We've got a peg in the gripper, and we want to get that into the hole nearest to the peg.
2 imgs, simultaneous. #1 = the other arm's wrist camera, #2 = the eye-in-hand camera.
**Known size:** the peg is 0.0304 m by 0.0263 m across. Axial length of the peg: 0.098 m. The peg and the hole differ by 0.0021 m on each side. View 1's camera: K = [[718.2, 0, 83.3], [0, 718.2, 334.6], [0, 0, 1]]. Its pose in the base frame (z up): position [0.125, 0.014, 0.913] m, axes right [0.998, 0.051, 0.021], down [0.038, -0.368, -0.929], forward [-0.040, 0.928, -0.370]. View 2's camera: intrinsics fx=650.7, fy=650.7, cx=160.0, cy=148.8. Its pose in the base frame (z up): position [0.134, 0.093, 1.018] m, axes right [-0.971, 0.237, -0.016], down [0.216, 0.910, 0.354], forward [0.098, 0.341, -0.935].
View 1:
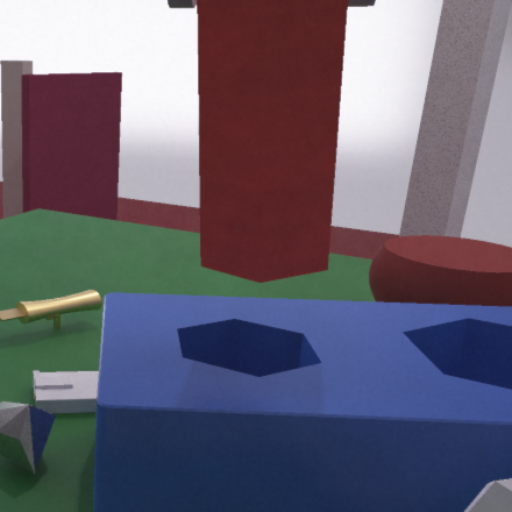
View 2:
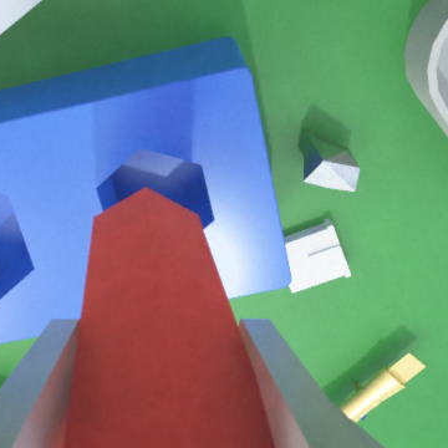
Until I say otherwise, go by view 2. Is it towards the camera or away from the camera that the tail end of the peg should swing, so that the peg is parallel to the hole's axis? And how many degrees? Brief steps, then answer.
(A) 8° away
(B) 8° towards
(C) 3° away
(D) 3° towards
Tip at (146, 244)
50 mm back along its center line: (156, 345)
If it were straight, that would be at (136, 379)
The difference has a component of 32.4 px towards the camera
At about 4.53 px/mm, that's 32.4 / 4.53 = 7.2 mm
Its tail end leans asin(7.2 / 50) = 8° that way, so its tip points away from the camera
Final answer: A
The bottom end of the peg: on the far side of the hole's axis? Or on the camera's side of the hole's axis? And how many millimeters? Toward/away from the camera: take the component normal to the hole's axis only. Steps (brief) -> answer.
View 2: tip at (146, 244), hole at (155, 204)
View 1: tip at (265, 254), hole at (245, 345)
Let g be the gap along the axis, d the offset away from view 2's camera, and s the offset to the right in view 2
s ≈ -1.9 mm
In view 2 it looks 10.3 mm out along the axis: 0.43 g + 0.9 d + 0.01 s = 10.3
In view 1 it looks 20.4 mm out along the axis: 0.93 g + 0.37 d + 0.04 s = 20.4
Solving: g = 21.6 mm, d = 1.2 mm
Final answer: far side, 1.2 mm
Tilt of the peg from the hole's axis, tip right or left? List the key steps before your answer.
Tip at (146, 244)
50 mm back along its center line: (156, 345)
If it were straight, that would be at (136, 379)
The difference has a component of 18.0 px right
At about 5.53 px/mm, that's 18.0 / 5.53 = 3.3 mm
Its tail end leans asin(3.3 / 50) = 4° that way, so its tip points left
Final answer: left
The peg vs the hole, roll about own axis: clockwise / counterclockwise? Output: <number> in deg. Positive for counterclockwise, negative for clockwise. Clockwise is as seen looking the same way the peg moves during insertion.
-14
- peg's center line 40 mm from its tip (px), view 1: (271, 63)
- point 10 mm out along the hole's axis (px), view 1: (250, 304)
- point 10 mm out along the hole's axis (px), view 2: (155, 220)
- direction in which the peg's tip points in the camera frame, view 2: [-0.06, -0.22, 0.97]
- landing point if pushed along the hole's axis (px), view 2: (149, 207)
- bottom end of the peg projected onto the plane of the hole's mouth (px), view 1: (254, 344)
